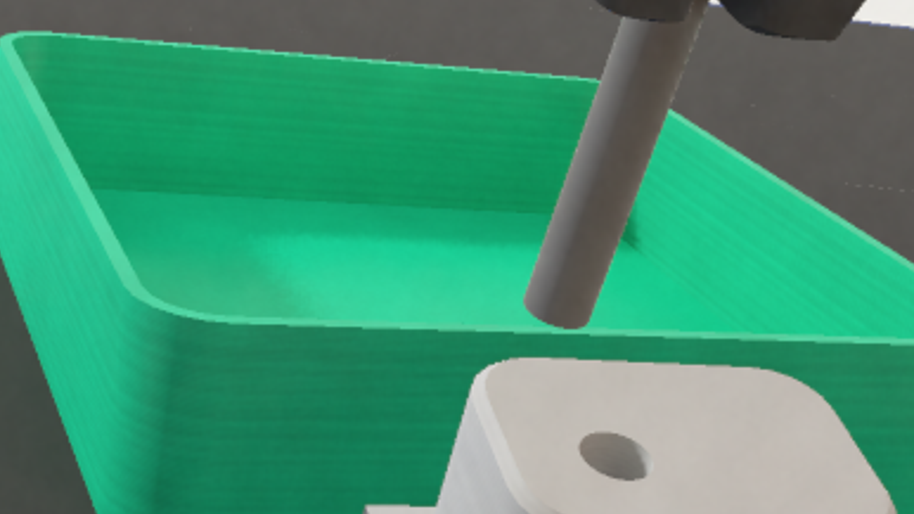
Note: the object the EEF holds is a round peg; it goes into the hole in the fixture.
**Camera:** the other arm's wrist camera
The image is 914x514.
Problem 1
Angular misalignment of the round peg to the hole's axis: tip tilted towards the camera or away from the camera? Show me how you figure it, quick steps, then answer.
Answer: Tip at (556, 309)
20 mm back along its center line: (654, 41)
If it were straight, that would be at (639, 41)
The difference has a component of 4.8 px away from the camera
At about 6.32 px/mm, that's 4.8 / 6.32 = 0.8 mm
Its rear end leans asin(0.8 / 20) = 2° that way, so its tip points towards the camera
Answer: Towards
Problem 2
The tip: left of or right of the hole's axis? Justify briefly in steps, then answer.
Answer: Tip at (556, 309), hole at (616, 455)
Gap along the axis ≈ 10.3 mm
Pushed straight in, it lands at (518, 430)
Its miss has a component of 100.5 px left
Scale that way ≈ 14.48 px/mm
Offset = 100.5 / 14.48 = 6.9 mm
Answer: Left
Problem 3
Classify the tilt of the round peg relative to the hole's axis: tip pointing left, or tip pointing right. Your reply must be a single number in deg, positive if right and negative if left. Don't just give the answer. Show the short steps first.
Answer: Tip at (556, 309)
20 mm back along its center line: (654, 41)
If it were straight, that would be at (639, 41)
The difference has a component of 13.4 px right
At about 16.3 px/mm, that's 13.4 / 16.3 = 0.8 mm
Its rear end leans asin(0.8 / 20) = 2° that way, so its tip points left
Answer: -2
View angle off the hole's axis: 56°
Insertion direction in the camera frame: [-0.22, 0.83, 0.51]
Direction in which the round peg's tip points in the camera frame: [-0.27, 0.84, 0.48]
